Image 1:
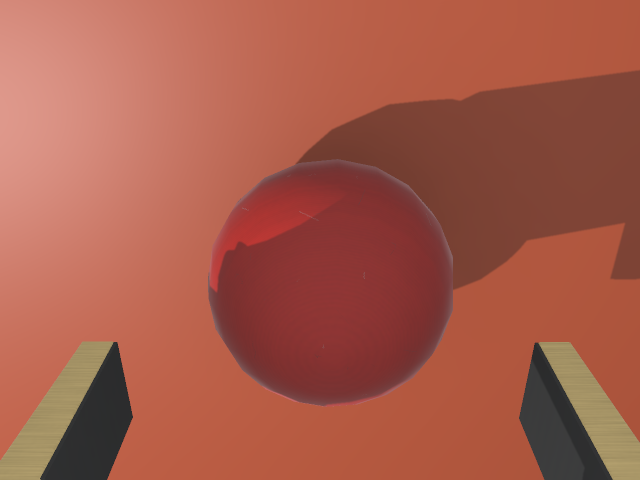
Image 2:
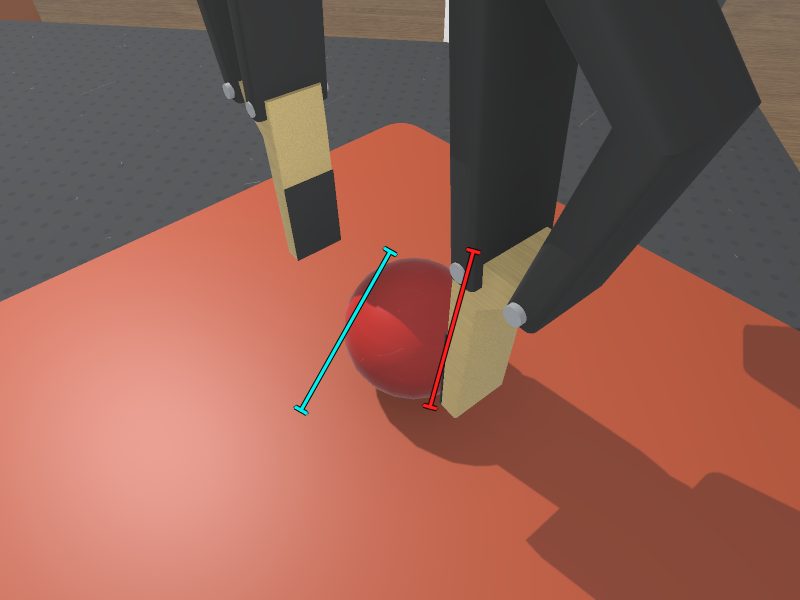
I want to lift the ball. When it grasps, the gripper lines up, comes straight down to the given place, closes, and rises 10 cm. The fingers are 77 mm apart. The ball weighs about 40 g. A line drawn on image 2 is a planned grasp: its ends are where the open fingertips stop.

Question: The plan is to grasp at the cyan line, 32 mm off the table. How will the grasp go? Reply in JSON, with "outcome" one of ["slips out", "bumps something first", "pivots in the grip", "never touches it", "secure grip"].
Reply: {"outcome": "slips out"}
